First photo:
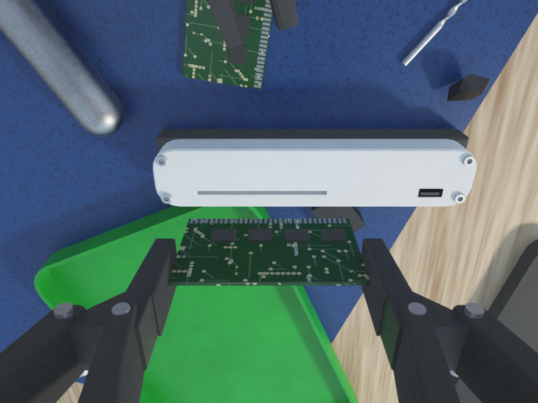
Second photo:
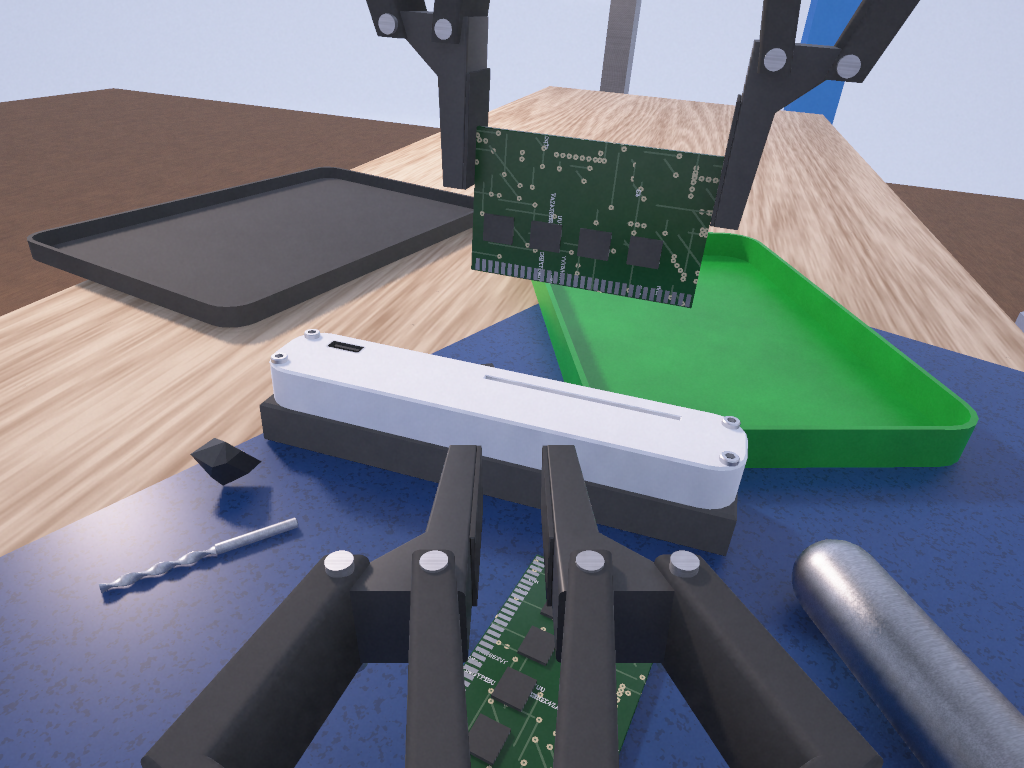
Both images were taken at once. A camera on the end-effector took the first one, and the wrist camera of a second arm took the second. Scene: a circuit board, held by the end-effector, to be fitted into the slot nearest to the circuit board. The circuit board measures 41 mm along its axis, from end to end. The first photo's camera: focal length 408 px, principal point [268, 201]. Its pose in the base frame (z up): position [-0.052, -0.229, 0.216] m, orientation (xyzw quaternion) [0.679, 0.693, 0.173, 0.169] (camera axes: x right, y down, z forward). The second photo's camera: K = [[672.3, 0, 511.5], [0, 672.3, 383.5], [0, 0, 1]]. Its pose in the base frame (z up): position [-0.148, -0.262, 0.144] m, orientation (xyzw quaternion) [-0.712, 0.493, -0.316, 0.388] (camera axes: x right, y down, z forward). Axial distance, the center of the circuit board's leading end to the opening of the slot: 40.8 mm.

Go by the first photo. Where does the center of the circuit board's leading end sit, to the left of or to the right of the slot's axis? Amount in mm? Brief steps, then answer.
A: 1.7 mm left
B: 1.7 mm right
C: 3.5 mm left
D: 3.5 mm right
Leading end at [269, 219], slot at [261, 192]
Gap along the axis ≈ 40.8 mm
Pushed straight in, it lands at [269, 178]
Its miss has a component of 7.0 px right
Scale that way ≈ 1.98 px/mm
Offset = 7.0 / 1.98 = 3.5 mm
Answer: D

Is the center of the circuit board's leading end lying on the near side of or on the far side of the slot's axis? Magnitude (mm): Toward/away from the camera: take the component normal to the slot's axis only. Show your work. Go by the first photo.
The first photo: leading end at [269, 219], slot at [261, 192]
The second photo: leading end at [577, 287], slot at [579, 396]
Let g be the gap along the axis, d the offset away from the first photo's camera, and s the offset to the right in the first photo
s ≈ 3.5 mm
In the first photo it looks 11.0 mm out along the axis: 0.45 g + 0.89 d - 0.02 s = 11.0
In the second photo it looks 31.3 mm out along the axis: 0.86 g + 0.5 d + 0.08 s = 31.3
Solving: g = 40.8 mm, d = -8.2 mm
Answer: 8.2 mm to the near side
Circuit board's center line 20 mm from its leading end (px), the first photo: [269, 247]
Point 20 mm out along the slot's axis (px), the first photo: [261, 212]
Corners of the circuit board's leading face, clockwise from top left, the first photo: [192, 218], [345, 218], [345, 221], [192, 221]
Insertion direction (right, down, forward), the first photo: [0.00, -0.47, 0.88]
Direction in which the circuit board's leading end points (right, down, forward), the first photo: [0.00, -0.47, 0.88]
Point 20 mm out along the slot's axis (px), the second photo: [586, 342]
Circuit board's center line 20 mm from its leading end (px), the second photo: [586, 219]
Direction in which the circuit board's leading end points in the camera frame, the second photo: [-0.07, 0.86, 0.50]
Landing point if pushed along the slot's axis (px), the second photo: [562, 406]
